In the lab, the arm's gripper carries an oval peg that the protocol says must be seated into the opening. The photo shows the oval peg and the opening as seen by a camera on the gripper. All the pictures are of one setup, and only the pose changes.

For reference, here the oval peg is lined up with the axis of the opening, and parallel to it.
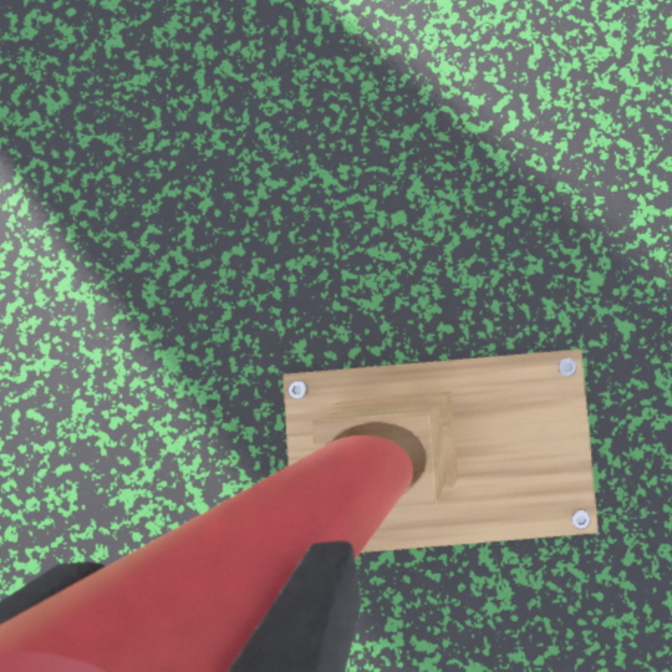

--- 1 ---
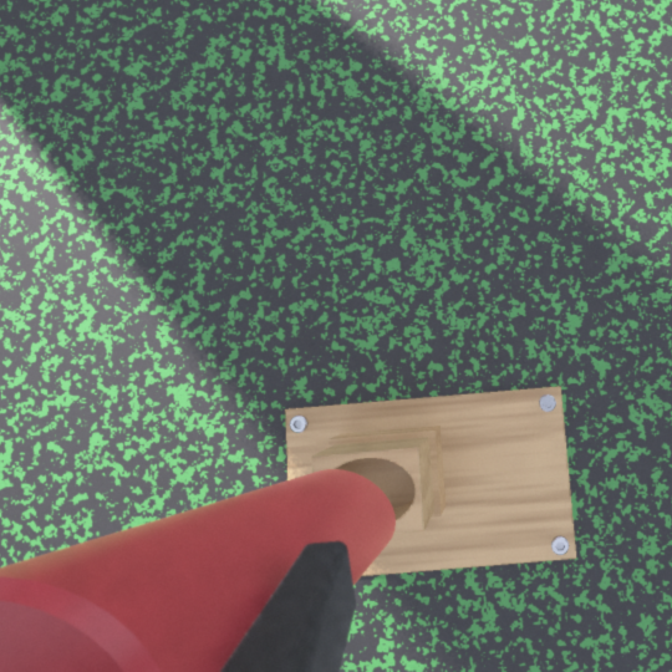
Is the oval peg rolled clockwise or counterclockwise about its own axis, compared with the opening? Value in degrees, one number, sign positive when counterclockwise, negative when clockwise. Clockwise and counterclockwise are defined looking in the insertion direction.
-30.2
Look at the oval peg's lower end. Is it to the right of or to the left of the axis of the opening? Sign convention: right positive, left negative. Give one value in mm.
2.4
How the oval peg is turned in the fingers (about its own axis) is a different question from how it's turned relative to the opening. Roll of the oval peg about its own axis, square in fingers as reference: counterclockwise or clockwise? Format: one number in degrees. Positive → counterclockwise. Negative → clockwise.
-30.0
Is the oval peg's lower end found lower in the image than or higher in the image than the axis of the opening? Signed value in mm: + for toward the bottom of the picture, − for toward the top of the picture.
-2.8
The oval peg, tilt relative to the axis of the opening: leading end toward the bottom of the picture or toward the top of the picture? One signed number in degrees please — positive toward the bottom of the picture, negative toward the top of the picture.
7.0
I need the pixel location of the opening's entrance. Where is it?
[366, 493]
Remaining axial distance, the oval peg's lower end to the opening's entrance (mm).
26.4 mm

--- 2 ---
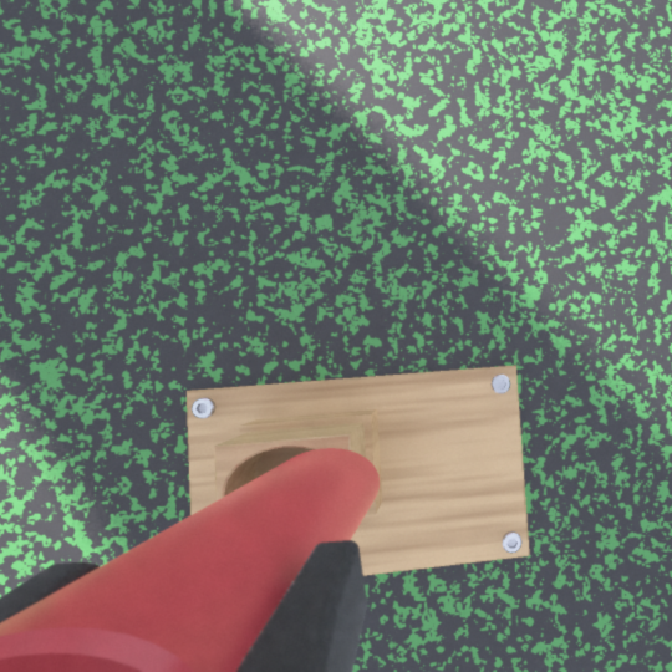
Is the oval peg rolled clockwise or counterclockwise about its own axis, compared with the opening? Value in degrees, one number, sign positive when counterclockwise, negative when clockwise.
0.7
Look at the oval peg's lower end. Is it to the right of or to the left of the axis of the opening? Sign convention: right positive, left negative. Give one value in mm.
9.9
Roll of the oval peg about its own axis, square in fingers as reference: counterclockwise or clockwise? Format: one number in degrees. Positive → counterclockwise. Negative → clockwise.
0.3
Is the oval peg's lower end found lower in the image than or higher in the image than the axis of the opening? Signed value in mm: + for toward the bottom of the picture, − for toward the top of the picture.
-0.9
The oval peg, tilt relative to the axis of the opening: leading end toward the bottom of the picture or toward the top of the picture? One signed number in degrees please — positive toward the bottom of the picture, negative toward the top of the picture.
2.4
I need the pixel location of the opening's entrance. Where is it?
[284, 490]
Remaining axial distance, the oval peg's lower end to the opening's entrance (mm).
0.5 mm

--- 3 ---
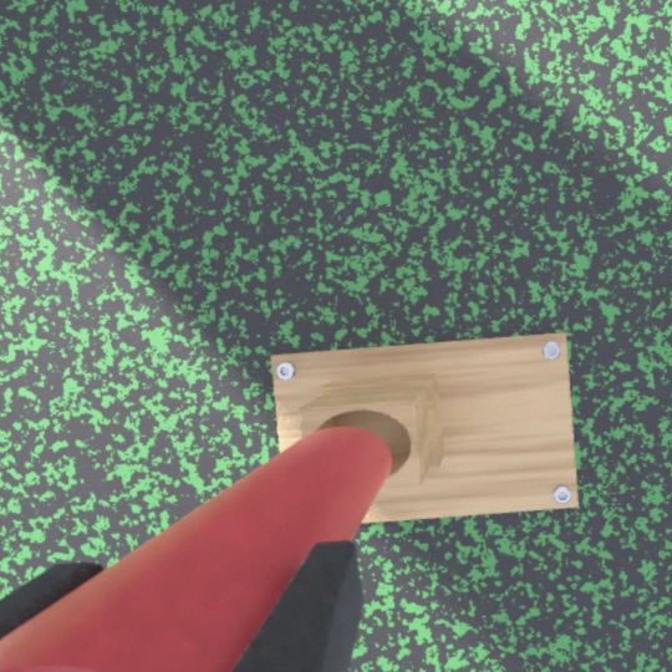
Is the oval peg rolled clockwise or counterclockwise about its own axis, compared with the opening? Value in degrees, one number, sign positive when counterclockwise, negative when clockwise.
0.4
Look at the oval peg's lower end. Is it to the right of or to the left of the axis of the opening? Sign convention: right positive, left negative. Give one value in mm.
-0.5
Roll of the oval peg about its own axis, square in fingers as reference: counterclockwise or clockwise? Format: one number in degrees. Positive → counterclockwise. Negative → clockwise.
0.1
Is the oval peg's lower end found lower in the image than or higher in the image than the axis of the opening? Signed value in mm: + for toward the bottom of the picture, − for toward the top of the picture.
-0.8
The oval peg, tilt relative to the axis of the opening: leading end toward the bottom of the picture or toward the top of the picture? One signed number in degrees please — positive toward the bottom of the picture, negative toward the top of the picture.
3.7
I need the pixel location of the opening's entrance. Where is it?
[359, 447]
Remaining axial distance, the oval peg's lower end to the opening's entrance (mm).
15.4 mm

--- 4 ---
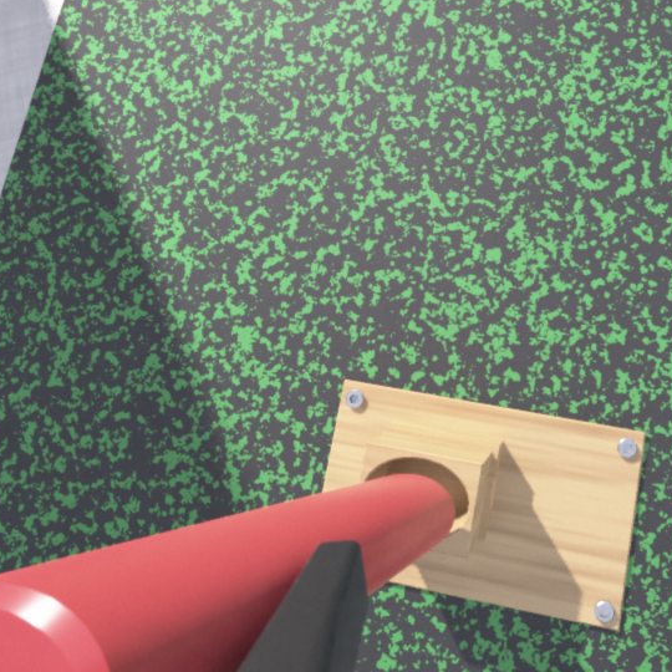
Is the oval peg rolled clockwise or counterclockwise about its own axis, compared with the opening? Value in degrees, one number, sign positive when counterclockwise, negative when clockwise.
14.2
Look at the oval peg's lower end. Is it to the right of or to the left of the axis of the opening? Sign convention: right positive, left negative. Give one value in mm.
-0.1
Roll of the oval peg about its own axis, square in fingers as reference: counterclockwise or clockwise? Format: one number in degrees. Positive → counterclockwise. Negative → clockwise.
-0.8
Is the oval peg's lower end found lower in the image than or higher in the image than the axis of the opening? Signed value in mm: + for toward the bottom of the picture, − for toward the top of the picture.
1.0
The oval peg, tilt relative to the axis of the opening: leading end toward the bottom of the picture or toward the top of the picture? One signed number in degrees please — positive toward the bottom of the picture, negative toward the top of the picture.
5.5
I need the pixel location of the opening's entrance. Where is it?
[415, 499]
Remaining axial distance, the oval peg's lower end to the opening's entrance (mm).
9.8 mm

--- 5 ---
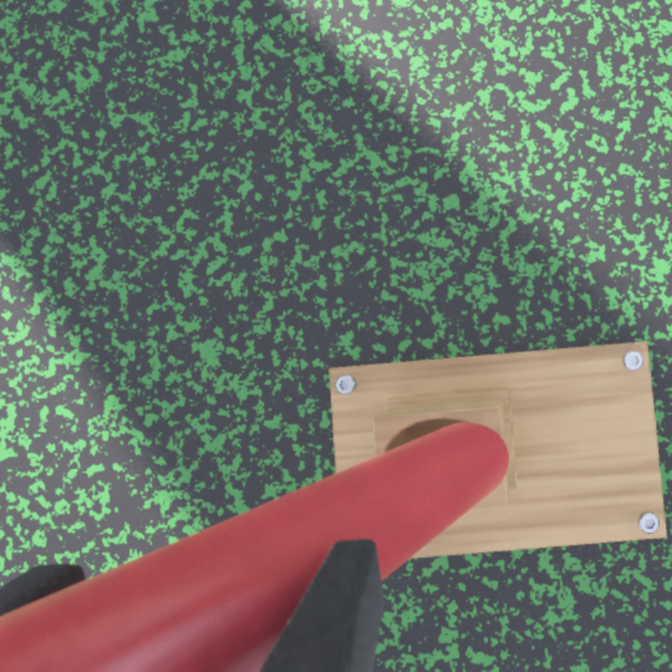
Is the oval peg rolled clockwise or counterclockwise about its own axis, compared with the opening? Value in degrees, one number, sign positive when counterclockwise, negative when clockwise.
18.2
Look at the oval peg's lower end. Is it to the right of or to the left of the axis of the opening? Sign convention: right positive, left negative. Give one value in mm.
6.1
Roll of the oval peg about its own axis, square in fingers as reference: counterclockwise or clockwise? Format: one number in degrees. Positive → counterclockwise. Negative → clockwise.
18.5
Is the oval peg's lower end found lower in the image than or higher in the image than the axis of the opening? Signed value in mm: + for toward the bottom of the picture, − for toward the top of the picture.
-0.9
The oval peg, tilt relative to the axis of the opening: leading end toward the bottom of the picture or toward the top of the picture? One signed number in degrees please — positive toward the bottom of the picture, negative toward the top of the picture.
-3.1
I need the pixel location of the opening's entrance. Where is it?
[439, 460]
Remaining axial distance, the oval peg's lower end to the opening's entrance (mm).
5.0 mm
